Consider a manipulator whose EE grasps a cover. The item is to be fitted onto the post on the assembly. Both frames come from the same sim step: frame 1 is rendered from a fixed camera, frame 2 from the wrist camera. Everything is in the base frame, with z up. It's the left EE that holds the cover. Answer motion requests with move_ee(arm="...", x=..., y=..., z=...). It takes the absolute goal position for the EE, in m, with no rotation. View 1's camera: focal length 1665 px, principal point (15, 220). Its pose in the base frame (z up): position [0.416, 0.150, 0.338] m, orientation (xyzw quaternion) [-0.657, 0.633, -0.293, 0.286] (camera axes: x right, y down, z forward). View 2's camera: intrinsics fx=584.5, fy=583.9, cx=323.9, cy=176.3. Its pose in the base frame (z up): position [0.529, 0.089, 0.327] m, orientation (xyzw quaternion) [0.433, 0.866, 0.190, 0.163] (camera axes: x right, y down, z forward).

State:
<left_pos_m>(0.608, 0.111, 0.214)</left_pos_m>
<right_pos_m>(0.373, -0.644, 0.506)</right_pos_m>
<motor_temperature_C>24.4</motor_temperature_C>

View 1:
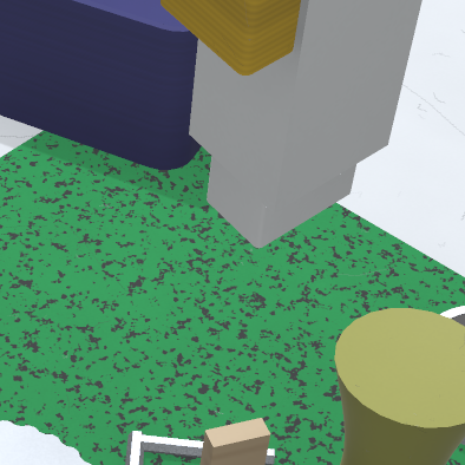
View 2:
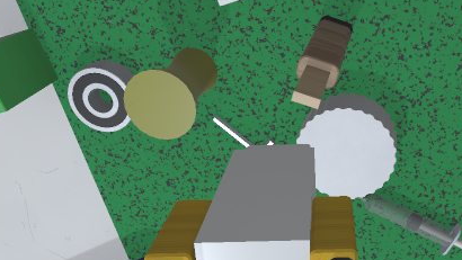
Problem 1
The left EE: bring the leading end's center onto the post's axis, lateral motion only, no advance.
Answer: move_ee(arm="left", x=0.608, y=0.111, z=0.214)
